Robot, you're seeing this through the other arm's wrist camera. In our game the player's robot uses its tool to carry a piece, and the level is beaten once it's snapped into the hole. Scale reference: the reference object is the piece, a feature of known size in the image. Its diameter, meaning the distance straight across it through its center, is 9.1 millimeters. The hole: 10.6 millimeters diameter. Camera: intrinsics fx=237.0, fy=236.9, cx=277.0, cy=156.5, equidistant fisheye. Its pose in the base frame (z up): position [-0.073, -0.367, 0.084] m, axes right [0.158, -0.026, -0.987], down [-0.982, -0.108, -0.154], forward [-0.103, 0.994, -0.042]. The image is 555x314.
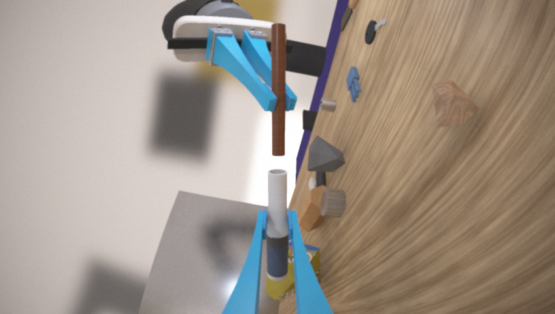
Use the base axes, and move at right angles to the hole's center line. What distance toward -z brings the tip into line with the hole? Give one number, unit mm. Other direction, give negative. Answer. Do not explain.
-1
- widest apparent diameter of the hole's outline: 16 px
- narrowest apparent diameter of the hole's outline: 5 px
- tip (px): (278, 155)
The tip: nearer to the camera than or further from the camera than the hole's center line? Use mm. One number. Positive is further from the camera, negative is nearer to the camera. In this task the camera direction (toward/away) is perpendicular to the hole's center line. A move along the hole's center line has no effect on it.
3
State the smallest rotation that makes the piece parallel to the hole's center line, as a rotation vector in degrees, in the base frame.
[0, 0, 0]
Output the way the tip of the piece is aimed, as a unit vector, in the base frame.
[-0.98, 0.15, -0.16]
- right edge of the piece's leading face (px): (285, 155)
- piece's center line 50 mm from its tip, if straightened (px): (278, 78)
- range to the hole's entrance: 15.7 cm
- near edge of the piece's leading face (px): (278, 156)
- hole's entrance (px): (277, 171)
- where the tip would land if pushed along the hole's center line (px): (278, 170)
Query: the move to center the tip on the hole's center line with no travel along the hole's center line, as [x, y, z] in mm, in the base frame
[-0.5, -2.6, 0.7]
